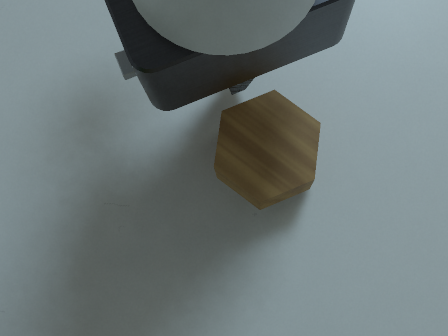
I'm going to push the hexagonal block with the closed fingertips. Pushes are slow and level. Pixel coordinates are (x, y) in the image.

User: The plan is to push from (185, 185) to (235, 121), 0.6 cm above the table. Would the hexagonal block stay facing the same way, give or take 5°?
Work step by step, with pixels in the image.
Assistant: In the image, it goes mostly up.
The center of mass is at (267, 151). Projected to the push's height, it's at (266, 155).
The push's line passes left of the center of mass.
Pushing up, left of the center of mass, turns it clockwise.
Answer: No.
